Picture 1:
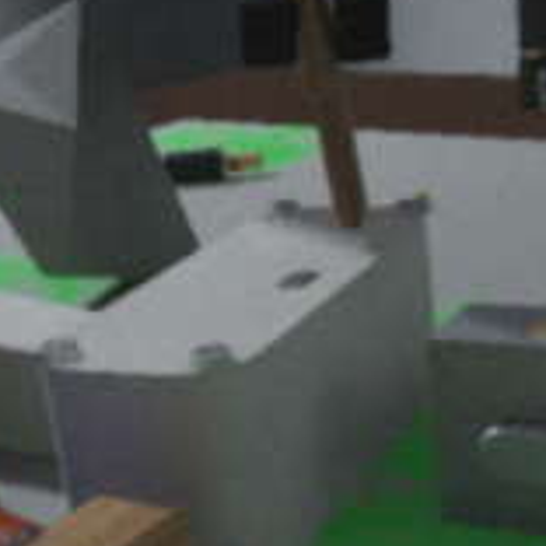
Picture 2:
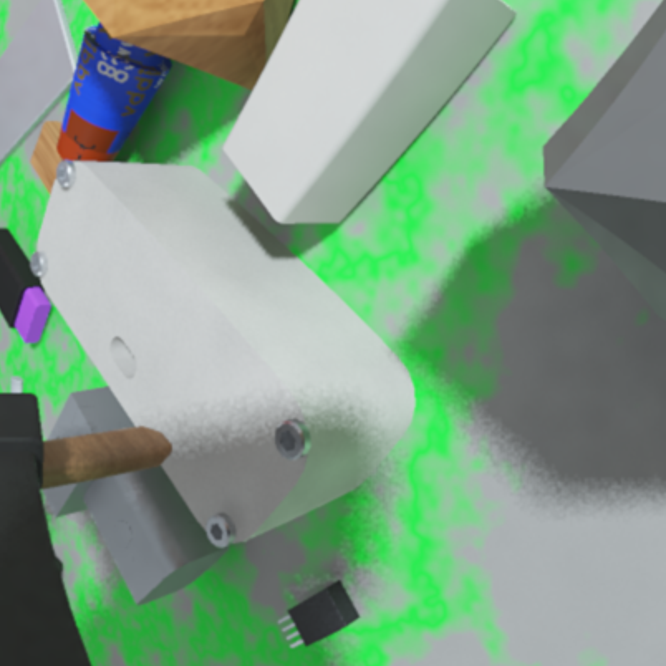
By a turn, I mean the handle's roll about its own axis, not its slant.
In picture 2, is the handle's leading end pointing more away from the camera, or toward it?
away

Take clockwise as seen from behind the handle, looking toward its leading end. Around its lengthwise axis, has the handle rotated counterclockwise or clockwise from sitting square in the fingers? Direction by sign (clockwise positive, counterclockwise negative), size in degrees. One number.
16

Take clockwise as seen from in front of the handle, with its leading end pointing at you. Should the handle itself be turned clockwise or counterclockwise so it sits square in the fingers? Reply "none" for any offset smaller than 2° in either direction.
clockwise
